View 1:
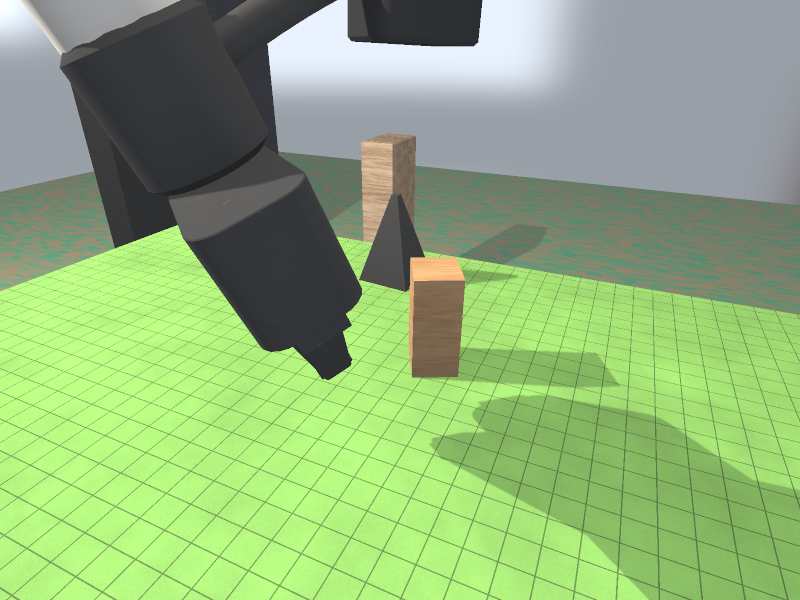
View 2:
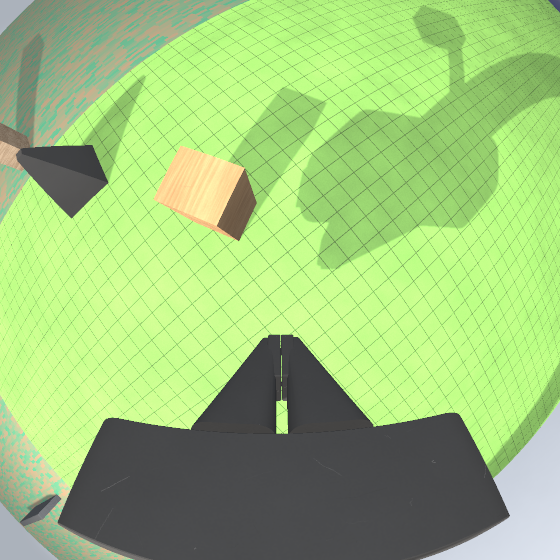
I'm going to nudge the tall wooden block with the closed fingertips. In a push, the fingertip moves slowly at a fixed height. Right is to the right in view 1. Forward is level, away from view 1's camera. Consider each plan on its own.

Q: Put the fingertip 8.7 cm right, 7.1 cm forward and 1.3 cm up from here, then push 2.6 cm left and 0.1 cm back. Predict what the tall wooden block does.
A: It starts to tip over.

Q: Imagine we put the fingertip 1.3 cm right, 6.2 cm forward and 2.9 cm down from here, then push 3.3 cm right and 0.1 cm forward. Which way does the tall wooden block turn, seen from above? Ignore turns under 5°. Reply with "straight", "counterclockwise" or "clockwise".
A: counterclockwise

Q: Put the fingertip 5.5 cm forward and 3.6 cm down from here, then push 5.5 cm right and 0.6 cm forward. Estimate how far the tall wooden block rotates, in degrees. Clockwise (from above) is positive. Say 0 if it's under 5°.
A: -39

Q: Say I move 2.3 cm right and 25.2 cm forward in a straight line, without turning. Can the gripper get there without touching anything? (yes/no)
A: no

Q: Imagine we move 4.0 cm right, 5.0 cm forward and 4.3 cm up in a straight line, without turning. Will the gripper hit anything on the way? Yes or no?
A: No

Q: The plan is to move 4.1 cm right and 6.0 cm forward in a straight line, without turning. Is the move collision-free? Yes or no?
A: No
